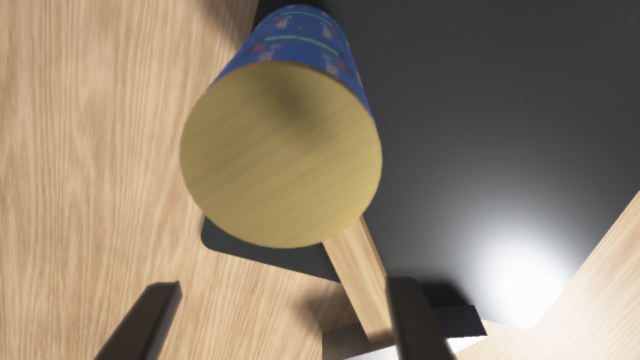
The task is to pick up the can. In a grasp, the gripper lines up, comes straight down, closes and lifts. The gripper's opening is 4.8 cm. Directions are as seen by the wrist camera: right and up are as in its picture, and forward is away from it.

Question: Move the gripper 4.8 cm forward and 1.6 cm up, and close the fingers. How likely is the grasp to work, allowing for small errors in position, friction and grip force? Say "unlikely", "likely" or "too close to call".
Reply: unlikely

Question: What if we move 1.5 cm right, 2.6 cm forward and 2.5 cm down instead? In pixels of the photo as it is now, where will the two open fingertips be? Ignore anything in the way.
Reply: (261, 350) and (422, 347)

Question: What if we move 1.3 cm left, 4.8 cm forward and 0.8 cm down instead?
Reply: (187, 275) and (325, 271)

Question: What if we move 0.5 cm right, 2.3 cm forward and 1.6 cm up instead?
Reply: (224, 213) and (389, 209)

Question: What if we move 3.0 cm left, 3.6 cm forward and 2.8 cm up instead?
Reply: (123, 173) and (274, 169)

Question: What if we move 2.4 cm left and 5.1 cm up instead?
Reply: (81, 72) and (284, 66)

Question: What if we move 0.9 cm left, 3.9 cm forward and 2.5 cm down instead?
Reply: (190, 334) and (337, 331)
